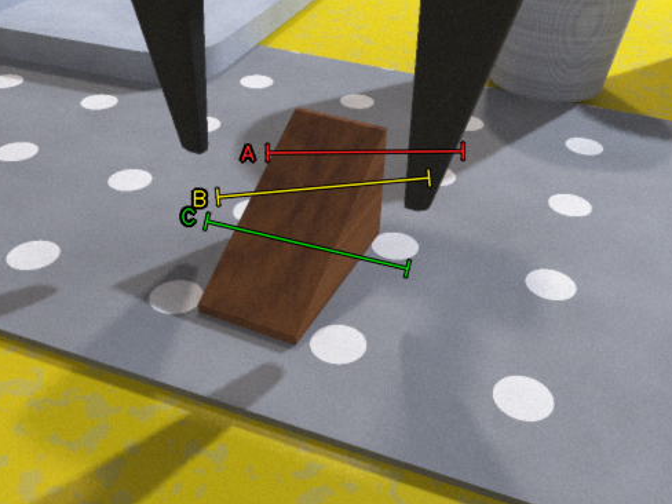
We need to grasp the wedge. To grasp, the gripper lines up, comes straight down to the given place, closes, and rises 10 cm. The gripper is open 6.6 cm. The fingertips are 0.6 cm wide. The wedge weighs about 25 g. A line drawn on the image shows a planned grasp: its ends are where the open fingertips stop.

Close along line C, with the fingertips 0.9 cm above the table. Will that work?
Yes.
